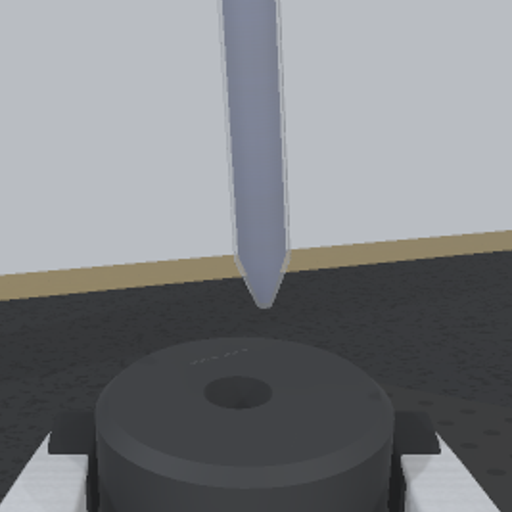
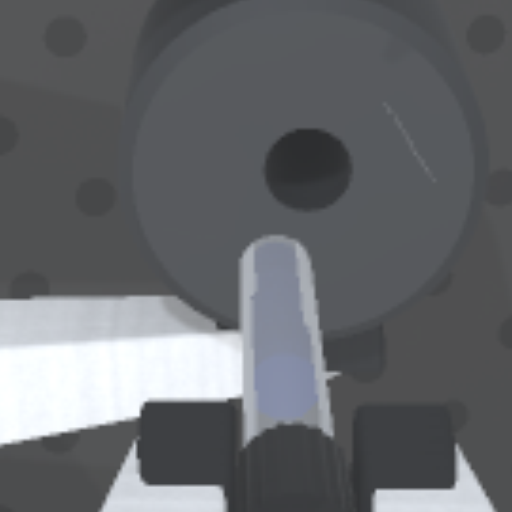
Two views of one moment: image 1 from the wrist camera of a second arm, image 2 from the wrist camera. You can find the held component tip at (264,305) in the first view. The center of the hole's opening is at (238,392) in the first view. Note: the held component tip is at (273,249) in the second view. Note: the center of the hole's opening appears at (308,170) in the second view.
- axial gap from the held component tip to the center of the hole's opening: 17 mm
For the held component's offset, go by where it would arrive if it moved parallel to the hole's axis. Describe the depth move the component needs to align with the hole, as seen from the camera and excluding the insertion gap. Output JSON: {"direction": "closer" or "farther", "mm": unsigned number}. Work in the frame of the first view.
{"direction": "farther", "mm": 4}
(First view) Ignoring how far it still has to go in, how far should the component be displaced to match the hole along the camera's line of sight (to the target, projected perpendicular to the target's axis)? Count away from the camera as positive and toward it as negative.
+4 mm
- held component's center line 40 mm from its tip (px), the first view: (249,18)
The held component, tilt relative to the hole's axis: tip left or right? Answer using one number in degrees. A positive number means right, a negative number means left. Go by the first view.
+4
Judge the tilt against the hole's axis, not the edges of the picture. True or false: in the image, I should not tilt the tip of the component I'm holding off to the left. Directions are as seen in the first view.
False
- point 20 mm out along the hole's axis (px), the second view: (313,229)
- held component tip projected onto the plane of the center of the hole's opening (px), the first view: (262,406)
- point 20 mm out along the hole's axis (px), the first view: (239,271)
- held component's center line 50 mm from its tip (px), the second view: (287,414)
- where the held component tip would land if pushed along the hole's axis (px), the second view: (272,199)
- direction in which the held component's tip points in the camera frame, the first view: [0.07, 0.91, 0.41]
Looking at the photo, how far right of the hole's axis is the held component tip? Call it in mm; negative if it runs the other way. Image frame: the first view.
+4
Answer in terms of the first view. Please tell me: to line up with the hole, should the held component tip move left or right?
left
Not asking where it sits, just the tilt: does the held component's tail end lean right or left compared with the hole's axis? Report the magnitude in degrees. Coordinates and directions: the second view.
right, 1°
